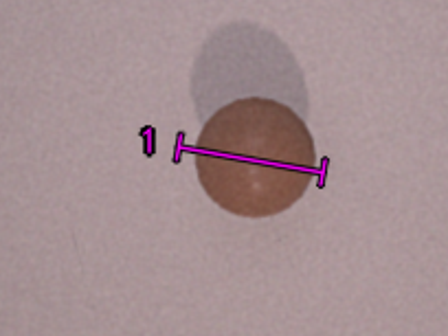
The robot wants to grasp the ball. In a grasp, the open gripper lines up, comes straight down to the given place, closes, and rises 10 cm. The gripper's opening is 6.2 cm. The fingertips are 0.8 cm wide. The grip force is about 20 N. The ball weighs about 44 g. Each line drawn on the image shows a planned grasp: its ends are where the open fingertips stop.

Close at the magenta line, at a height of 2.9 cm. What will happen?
It's held firmly, and lifts cleanly.
